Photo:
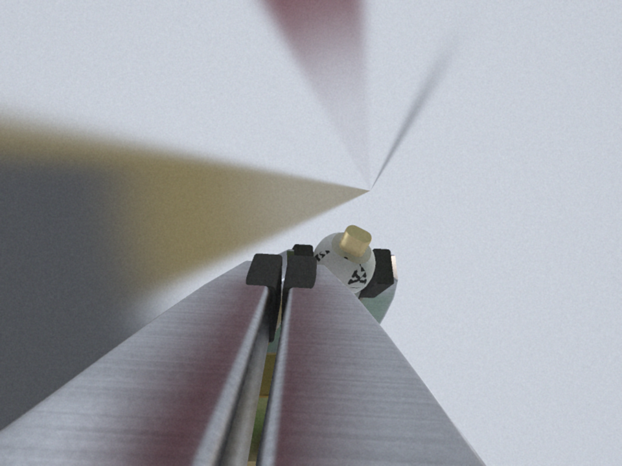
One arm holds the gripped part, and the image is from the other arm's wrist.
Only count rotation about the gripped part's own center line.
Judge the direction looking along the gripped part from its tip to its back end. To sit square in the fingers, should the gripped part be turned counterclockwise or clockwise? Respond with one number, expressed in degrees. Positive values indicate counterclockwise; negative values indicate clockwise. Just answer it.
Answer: 30

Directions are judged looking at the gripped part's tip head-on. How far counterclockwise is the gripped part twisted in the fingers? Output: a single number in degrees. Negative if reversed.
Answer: -30

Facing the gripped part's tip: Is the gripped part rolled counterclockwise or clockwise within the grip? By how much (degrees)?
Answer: clockwise, 30°

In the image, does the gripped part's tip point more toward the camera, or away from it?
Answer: toward

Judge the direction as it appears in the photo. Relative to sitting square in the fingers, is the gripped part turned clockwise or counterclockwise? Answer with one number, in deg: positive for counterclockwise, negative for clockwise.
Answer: -30
